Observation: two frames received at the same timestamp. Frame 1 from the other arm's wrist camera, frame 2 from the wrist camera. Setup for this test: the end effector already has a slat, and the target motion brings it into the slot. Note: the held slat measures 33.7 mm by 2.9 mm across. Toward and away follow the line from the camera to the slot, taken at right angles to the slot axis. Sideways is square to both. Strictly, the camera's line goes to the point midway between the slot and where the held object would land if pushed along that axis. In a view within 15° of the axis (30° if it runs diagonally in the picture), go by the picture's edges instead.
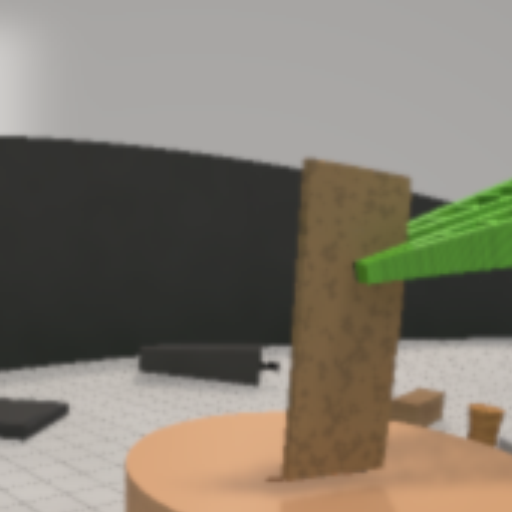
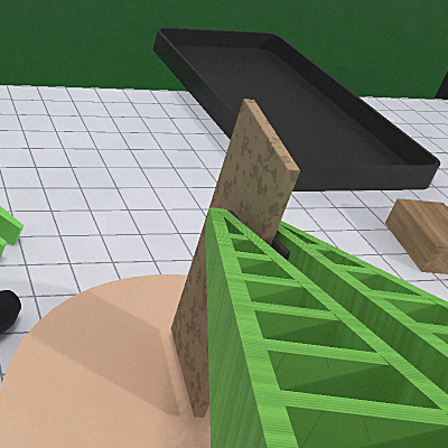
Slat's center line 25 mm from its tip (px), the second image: [207, 308]
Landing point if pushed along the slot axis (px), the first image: [333, 487]
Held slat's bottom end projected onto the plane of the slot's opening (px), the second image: [183, 379]
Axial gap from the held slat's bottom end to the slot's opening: 4 mm
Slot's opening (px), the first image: [318, 475]
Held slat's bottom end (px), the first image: [334, 473]
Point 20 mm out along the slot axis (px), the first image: [324, 406]

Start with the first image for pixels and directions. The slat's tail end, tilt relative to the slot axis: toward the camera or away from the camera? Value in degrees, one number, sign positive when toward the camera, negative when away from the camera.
0

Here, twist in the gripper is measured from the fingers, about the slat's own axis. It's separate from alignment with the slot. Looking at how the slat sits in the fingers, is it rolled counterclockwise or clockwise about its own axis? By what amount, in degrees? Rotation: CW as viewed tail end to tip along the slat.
4° counterclockwise

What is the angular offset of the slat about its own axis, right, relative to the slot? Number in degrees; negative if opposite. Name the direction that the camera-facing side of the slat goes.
4

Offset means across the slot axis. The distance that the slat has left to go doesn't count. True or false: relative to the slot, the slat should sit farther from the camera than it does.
True

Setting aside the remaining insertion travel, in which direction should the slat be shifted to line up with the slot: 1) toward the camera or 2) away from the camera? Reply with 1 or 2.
2
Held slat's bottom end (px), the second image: [186, 370]
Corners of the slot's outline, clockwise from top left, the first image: [262, 478], [361, 468], [368, 471], [269, 482]
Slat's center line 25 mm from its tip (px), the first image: [344, 382]
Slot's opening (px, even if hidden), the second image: [217, 388]
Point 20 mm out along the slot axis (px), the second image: [236, 340]
